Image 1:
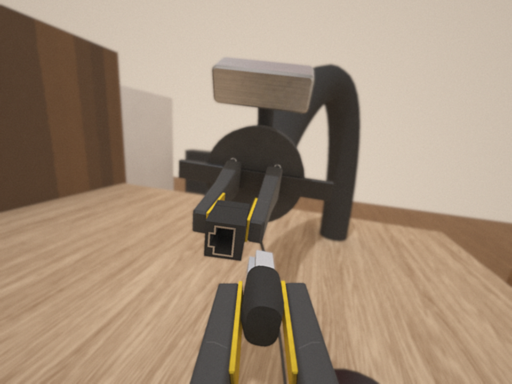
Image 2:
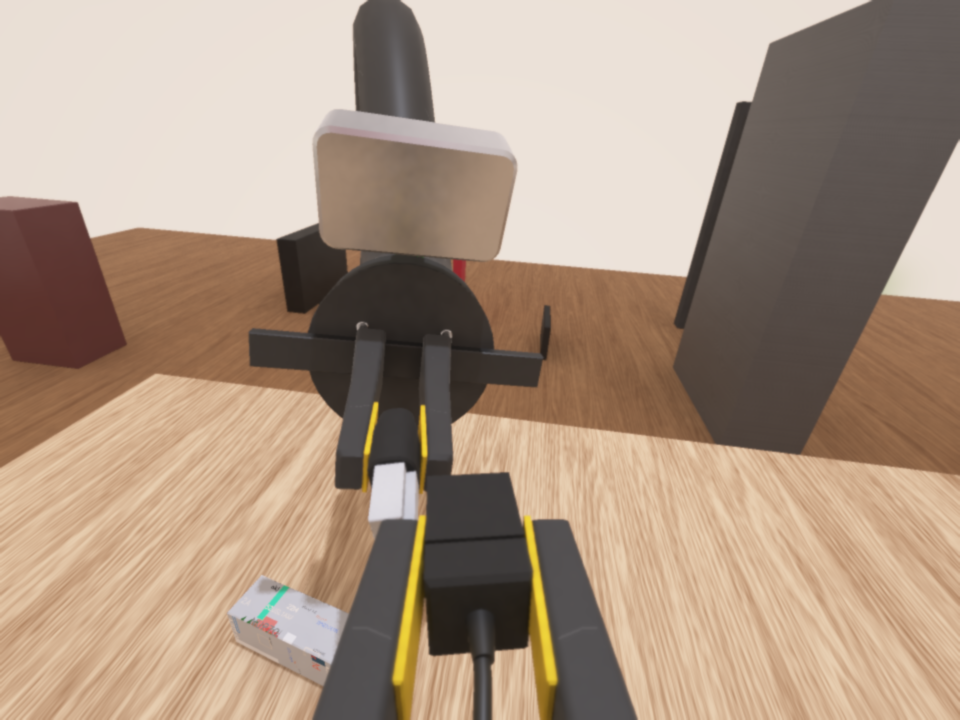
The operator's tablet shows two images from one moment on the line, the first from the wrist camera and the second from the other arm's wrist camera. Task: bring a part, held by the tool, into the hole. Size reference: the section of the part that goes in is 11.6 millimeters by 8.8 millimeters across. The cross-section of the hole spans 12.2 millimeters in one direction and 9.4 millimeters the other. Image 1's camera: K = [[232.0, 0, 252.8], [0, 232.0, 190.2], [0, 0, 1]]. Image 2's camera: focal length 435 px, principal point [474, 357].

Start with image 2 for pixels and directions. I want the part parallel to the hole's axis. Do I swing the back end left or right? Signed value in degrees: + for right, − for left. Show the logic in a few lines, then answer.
Tip at [389, 536]
30 mm back along its center line: [397, 436]
If it were straight, that would be at [400, 452]
The difference has a component of 2.9 px left
At about 3.78 px/mm, that's 2.9 / 3.78 = 0.8 mm
Its back end leans asin(0.8 / 30) = 2° that way, so its tip points right
Answer: 2

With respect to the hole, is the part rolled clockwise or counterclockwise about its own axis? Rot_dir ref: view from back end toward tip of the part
clockwise

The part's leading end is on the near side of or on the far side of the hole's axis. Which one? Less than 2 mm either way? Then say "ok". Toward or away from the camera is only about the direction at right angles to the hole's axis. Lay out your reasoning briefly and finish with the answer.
Image 2: tip at [389, 536], hole at [468, 507]
Image 1: tip at [261, 264], hole at [223, 241]
Let g be the gap along the axis, d the offset away from image 2's camera, and s the offset to the right in image 2
s ≈ -15.9 mm
In image 2 it looks -4.0 mm out along the axis: 0.67 g - 0.74 d - 0.1 s = -4.0
In image 1 it looks 3.8 mm out along the axis: 0.55 g + 0.81 d + 0.23 s = 3.8
Solving: g = 1.0 mm, d = 8.5 mm
Answer: far side

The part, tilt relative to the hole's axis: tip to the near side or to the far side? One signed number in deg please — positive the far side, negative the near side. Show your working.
Tip at [389, 536]
30 mm back along its center line: [397, 436]
If it were straight, that would be at [400, 452]
The difference has a component of 16.1 px to the near side
At about 3.16 px/mm, that's 16.1 / 3.16 = 5.1 mm
Its back end leans asin(5.1 / 30) = 10° that way, so its tip points to the far side
Answer: 10

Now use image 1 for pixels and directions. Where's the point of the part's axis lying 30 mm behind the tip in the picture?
[262, 314]

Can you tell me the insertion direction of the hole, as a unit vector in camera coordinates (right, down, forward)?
[0.06, -0.32, 0.94]

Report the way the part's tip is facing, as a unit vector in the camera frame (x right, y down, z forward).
[0.03, -0.16, 0.99]

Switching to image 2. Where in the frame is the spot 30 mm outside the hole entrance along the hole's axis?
[460, 427]

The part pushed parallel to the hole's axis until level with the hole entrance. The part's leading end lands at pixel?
[389, 541]

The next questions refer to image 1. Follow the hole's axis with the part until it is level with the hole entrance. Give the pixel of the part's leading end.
[261, 262]

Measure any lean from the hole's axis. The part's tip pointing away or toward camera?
away
